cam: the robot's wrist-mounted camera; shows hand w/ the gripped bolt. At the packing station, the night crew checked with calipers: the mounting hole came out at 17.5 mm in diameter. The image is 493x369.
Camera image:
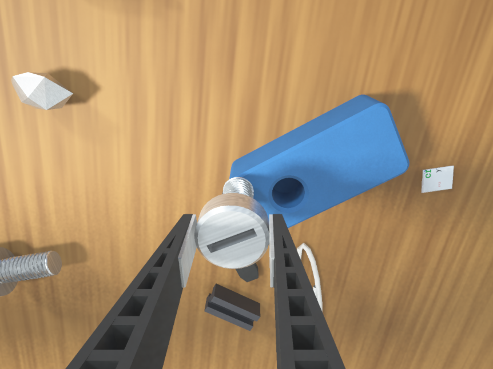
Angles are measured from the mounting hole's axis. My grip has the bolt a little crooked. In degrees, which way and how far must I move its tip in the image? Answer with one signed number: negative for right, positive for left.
2°

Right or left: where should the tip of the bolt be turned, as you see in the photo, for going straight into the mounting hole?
left

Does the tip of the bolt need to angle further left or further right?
Further left

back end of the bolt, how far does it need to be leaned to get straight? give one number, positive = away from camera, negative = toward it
-4°

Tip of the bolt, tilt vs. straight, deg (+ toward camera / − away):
4°

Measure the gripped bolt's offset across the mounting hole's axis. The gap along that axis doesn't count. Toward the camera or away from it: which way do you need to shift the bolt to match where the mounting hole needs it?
Away

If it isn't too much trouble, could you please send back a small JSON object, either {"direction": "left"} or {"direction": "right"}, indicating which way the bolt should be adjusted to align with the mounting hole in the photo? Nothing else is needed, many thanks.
{"direction": "right"}

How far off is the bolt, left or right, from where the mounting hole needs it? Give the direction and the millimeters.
26 mm left
